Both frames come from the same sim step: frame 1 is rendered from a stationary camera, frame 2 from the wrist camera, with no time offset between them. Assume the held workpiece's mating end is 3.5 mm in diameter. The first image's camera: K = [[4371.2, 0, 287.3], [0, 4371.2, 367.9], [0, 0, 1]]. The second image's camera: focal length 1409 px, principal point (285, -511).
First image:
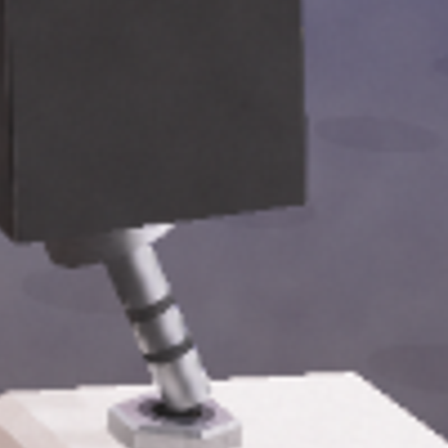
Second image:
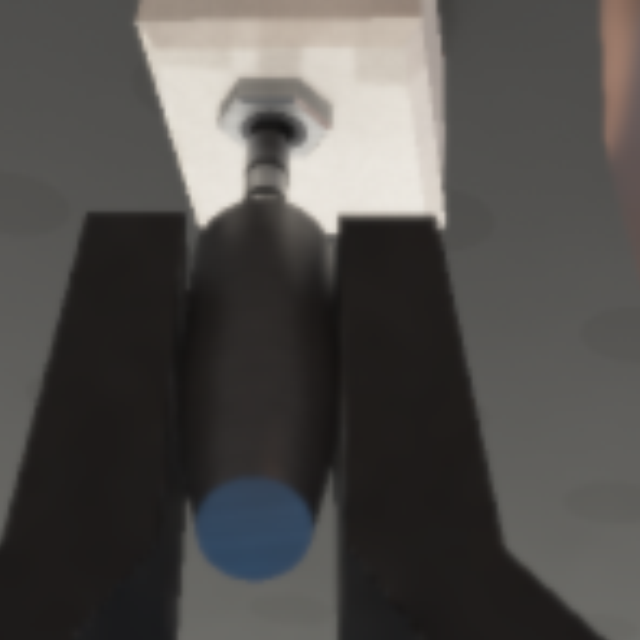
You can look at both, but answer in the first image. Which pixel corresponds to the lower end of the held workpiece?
(191, 404)
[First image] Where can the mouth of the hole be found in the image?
(176, 411)
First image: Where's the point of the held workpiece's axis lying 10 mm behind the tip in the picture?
(138, 281)
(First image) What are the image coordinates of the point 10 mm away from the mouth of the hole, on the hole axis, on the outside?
(188, 276)
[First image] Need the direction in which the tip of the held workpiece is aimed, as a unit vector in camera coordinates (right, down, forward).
[0.36, 0.86, 0.37]
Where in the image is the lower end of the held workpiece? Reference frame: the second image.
(267, 145)
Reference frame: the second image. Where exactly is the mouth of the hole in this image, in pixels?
(273, 131)
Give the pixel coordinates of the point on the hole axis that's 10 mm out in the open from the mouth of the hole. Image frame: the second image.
(262, 256)
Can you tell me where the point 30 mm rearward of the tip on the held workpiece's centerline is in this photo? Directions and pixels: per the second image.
(257, 445)
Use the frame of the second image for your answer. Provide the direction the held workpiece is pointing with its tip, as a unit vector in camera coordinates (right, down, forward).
[0.01, -0.14, 0.99]
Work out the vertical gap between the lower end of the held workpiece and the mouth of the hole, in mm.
1 mm
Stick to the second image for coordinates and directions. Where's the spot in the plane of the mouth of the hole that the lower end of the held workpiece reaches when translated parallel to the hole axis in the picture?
(268, 137)
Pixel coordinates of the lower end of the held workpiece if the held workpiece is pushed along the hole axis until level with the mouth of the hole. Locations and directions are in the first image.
(190, 413)
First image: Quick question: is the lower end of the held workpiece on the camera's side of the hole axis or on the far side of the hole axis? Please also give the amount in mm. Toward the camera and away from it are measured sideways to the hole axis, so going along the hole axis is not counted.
0 mm
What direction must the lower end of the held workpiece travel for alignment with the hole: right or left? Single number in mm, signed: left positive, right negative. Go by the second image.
0
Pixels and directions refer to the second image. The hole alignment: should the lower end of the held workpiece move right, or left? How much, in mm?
0 mm
